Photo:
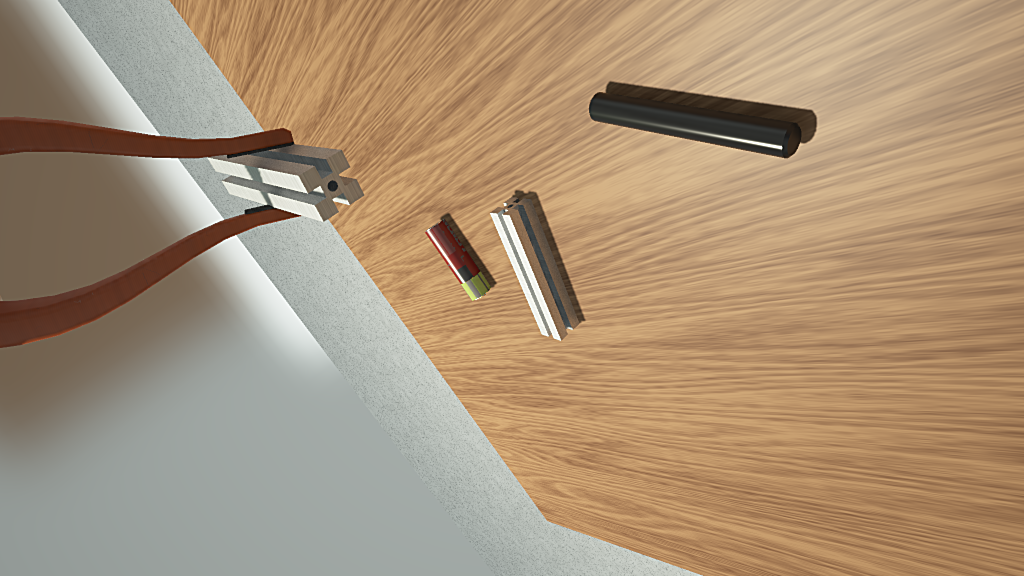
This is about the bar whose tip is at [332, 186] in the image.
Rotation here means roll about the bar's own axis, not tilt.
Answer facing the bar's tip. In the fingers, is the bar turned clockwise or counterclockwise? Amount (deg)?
14 deg counterclockwise

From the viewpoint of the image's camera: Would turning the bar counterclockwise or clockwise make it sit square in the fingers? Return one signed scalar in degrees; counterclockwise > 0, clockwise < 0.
-14

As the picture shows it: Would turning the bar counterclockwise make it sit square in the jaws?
no

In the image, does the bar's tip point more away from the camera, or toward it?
toward
